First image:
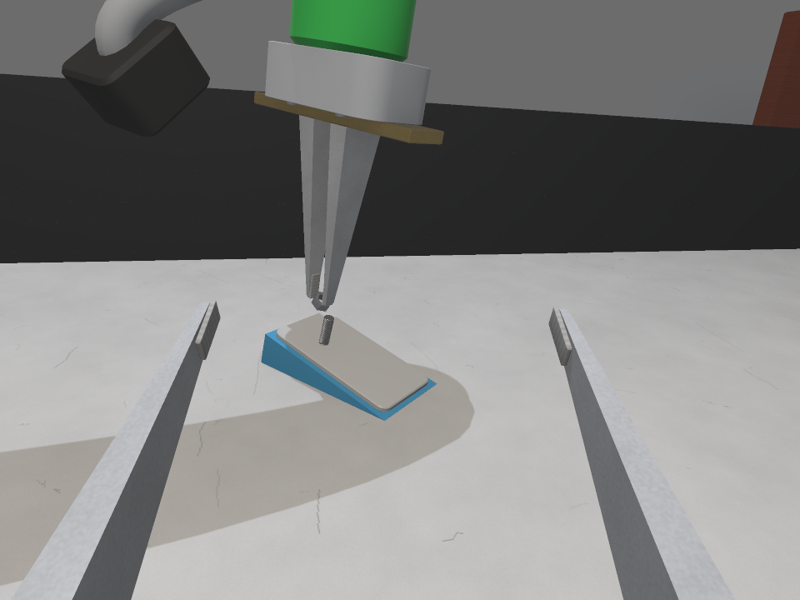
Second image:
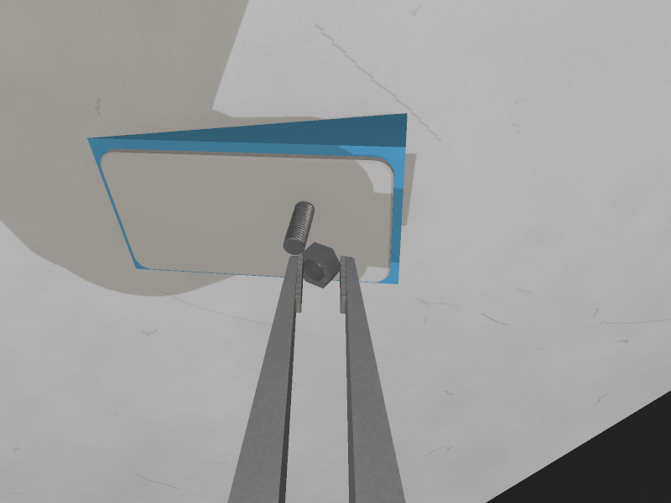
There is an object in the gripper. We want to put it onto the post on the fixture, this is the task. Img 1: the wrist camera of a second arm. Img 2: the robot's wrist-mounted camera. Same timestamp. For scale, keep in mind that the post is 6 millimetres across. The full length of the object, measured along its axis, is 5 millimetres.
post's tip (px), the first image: [329, 317]
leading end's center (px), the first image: [319, 304]
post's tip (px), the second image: [293, 247]
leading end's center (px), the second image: [324, 259]
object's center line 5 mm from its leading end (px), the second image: [313, 270]
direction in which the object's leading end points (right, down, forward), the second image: [0.54, -0.50, 0.68]
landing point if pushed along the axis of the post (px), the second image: [326, 249]
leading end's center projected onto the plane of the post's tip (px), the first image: [318, 309]
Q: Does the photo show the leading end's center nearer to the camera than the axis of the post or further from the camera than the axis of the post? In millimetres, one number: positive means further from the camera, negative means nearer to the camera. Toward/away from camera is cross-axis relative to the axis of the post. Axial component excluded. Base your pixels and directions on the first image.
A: 6
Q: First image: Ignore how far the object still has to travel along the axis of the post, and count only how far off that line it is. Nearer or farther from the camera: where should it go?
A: nearer
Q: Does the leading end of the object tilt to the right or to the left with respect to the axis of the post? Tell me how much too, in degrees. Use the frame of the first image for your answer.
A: left, 17 degrees
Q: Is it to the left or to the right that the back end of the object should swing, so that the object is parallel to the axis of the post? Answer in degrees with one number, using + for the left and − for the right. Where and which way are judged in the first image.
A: 17
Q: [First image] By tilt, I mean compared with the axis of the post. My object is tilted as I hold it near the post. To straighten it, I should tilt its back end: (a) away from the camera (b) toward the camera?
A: a
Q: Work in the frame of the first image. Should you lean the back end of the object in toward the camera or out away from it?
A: away
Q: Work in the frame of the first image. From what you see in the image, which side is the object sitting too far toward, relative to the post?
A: The left
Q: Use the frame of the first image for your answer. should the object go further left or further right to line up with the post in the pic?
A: further right
